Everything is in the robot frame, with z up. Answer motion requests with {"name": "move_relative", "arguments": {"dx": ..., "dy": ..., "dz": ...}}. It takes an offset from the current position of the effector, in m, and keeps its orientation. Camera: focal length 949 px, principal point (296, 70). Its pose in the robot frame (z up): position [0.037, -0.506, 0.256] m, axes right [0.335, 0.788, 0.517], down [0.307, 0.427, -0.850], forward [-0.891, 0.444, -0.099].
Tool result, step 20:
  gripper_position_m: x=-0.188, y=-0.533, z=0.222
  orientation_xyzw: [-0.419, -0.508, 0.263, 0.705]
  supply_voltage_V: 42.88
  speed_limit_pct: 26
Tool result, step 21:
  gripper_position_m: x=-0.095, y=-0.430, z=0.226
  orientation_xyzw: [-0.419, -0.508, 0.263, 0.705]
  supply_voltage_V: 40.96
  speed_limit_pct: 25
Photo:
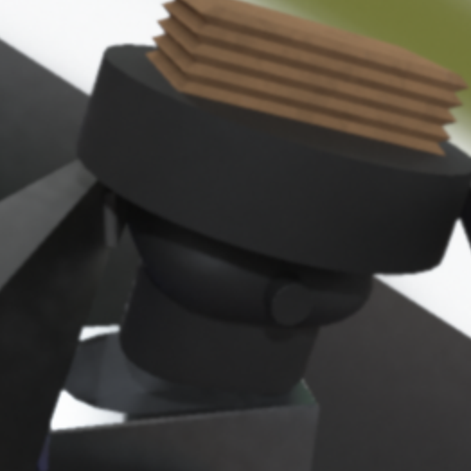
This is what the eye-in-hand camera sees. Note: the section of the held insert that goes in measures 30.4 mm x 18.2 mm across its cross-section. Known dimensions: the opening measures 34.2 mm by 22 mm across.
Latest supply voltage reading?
40.96 V
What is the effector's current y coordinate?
-0.430 m
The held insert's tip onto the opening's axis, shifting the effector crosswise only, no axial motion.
{"name": "move_relative", "arguments": {"dx": -0.004, "dy": -0.004, "dz": -0.002}}
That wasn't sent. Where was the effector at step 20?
x=-0.188, y=-0.533, z=0.222
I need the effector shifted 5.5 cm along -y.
{"name": "move_relative", "arguments": {"dx": 0.000, "dy": -0.055, "dz": 0.000}}
